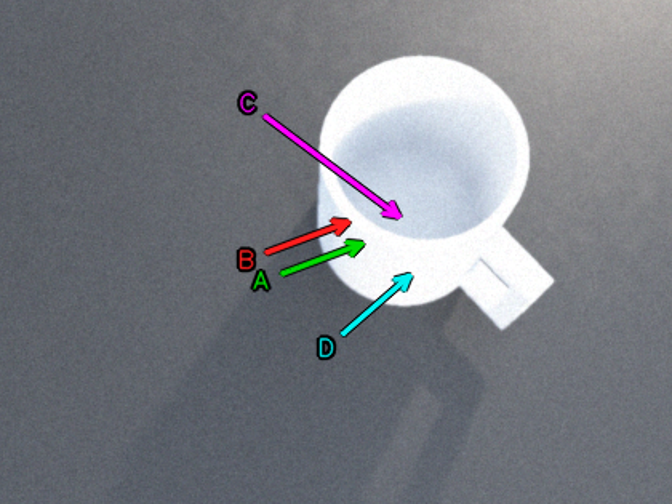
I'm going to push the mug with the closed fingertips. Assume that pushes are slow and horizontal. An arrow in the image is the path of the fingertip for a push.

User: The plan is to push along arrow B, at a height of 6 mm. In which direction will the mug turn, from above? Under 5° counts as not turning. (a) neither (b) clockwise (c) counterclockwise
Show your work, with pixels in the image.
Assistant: The push goes from (267, 252) to (347, 222).
In the image, it goes mostly right.
The center of mass is at (420, 206). Projected to the push's height, it's at (412, 228).
The push's line passes above the center of mass.
Pushing right, above the center of mass, turns it clockwise.
Answer: b
